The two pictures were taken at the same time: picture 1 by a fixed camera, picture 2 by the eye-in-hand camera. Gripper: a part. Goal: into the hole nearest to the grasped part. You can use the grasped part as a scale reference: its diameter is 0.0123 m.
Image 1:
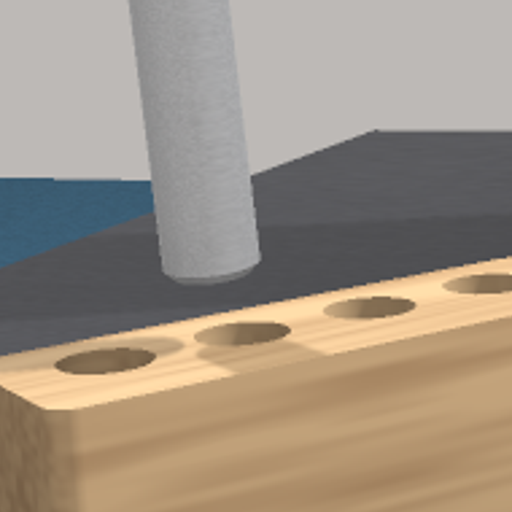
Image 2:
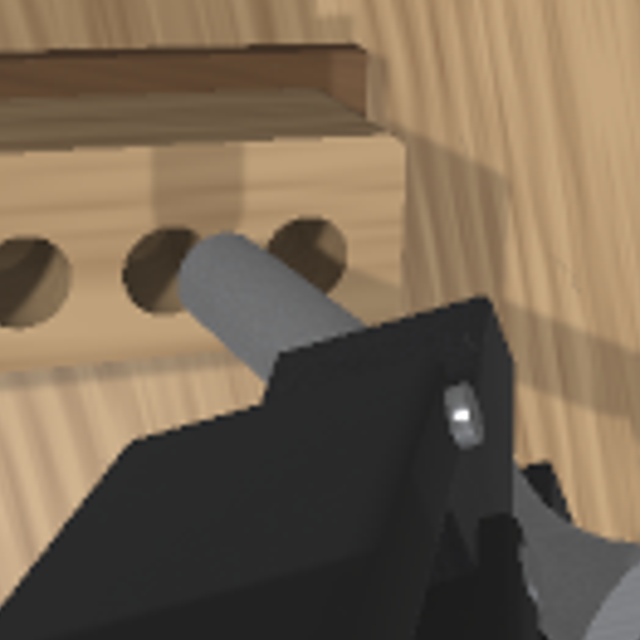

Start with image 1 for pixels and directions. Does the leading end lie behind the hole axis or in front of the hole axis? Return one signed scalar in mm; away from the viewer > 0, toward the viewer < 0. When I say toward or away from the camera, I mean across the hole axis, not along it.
-3.6
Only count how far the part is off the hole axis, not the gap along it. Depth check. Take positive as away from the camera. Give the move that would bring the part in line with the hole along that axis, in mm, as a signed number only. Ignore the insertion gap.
+3.6
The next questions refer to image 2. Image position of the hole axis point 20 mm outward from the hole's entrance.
(208, 318)
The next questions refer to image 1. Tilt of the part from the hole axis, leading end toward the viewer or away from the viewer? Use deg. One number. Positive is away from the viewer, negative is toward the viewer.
3
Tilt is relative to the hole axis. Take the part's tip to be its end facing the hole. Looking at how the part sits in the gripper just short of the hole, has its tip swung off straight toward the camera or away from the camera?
Its tip has swung 3° away from the camera.
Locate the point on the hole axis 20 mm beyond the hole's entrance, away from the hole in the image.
(231, 179)
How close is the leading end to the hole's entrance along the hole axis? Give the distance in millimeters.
8.8 mm
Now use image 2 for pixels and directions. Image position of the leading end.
(219, 275)
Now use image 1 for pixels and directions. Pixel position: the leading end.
(212, 273)
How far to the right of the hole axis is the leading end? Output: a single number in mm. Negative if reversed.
-3.2
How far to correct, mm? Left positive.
-3.2 mm
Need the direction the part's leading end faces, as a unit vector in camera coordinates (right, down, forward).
[0.11, 0.98, 0.18]
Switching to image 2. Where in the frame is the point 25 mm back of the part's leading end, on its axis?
(290, 333)
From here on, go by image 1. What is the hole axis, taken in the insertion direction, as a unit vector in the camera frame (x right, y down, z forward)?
[0.06, 0.99, 0.13]
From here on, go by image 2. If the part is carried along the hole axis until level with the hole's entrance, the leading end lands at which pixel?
(202, 256)
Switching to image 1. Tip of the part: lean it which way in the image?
Left
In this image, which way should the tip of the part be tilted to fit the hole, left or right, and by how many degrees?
Left, 3 degrees
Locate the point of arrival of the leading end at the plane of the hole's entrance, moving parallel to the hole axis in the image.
(217, 342)
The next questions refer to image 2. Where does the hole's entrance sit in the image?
(169, 270)
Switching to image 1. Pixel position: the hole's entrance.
(242, 333)
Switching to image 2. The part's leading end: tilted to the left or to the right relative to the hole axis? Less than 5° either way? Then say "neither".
neither
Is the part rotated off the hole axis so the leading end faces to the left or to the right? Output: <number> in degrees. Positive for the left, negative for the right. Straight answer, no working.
4
